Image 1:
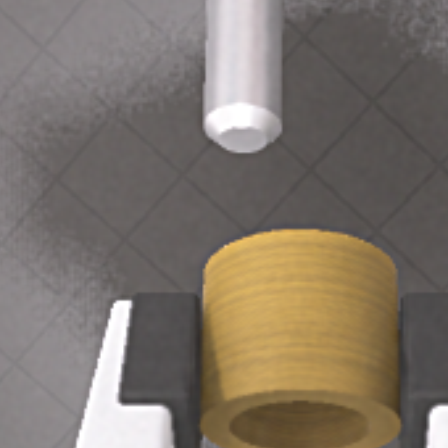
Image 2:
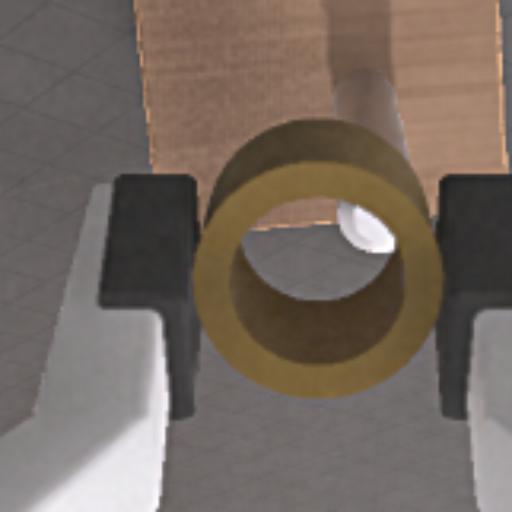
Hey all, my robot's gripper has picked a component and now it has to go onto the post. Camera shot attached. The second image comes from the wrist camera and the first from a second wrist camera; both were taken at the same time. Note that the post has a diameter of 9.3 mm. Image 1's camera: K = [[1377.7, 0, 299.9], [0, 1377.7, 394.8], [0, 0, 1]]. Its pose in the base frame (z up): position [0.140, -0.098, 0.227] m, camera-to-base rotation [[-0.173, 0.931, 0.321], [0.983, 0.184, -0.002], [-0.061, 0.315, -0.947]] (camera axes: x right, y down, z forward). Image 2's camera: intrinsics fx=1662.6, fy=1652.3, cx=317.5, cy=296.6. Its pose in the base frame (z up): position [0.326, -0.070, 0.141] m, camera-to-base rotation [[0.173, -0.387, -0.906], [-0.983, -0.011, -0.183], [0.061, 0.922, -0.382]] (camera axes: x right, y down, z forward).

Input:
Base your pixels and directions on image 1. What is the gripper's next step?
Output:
Shift the component 6.9 mm left and 3.3 mm towards the camera. Then guide it straight on.
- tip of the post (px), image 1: (242, 139)
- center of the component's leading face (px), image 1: (300, 274)
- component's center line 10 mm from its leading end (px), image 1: (300, 353)
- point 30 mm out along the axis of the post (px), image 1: (238, 373)
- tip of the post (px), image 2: (380, 217)
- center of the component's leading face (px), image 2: (318, 226)
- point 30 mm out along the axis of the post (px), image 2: (391, 302)
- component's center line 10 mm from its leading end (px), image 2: (318, 254)
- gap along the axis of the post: 16.1 mm
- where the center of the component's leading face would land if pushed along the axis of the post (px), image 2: (318, 186)
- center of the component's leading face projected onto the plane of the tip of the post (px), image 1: (300, 155)
